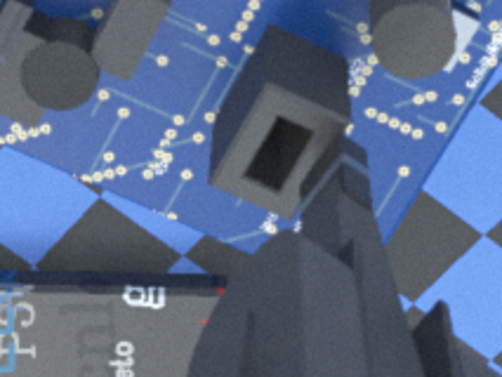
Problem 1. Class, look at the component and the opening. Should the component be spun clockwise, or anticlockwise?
anticlockwise
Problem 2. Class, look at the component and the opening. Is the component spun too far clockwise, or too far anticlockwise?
clockwise
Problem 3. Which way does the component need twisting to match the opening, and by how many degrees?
Counterclockwise, 8°
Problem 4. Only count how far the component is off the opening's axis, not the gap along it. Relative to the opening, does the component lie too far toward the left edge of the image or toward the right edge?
It lies too far toward the right edge.
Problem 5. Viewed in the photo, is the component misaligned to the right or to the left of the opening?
Right
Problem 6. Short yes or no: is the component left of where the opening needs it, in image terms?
No
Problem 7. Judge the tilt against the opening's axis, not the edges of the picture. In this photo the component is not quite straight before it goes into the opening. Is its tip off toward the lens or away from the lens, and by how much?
Away from the lens, 6°
